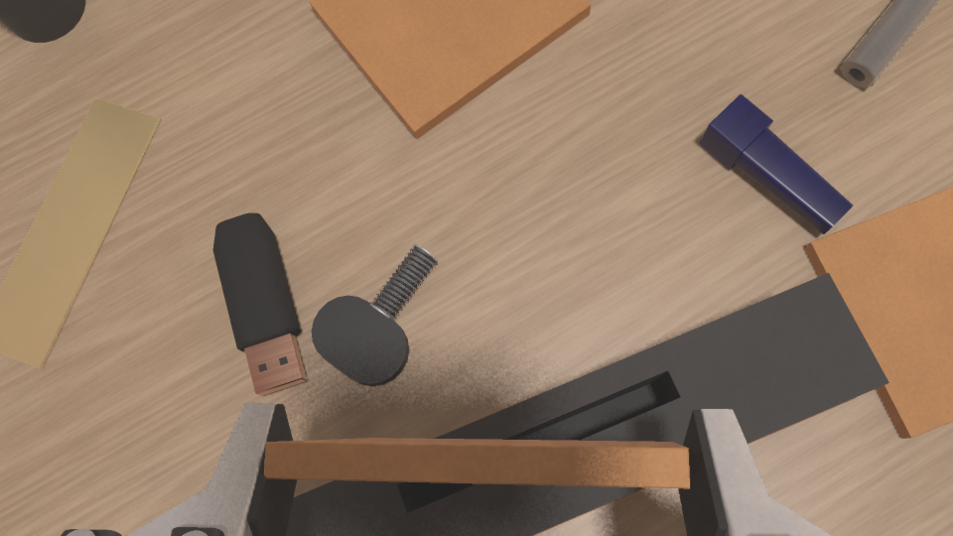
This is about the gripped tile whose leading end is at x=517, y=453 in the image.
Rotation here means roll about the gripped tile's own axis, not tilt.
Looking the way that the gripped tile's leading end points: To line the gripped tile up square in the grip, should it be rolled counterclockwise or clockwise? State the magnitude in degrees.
0°
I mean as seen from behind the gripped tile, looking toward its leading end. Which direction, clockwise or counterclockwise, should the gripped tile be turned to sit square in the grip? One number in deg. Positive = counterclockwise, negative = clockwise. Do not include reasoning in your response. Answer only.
0
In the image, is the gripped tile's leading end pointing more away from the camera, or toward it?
away
